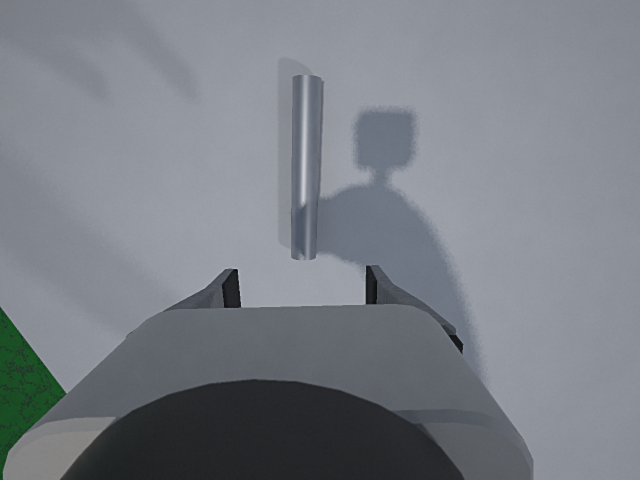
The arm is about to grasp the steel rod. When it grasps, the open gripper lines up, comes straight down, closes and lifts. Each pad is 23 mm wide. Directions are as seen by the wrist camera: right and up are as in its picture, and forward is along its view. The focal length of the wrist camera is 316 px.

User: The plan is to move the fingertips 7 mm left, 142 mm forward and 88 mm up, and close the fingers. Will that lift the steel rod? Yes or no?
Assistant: Yes

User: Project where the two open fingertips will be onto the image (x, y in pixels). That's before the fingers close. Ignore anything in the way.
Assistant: (269, 176) and (337, 175)

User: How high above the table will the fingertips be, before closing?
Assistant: 10 mm

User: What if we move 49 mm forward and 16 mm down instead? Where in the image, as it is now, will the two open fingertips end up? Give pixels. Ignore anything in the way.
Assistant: (257, 301) and (355, 299)

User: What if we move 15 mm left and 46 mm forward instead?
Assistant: (235, 278) and (333, 276)

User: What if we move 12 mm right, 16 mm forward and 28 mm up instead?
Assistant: (267, 236) and (381, 233)

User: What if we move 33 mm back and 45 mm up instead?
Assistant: (220, 194) and (376, 190)
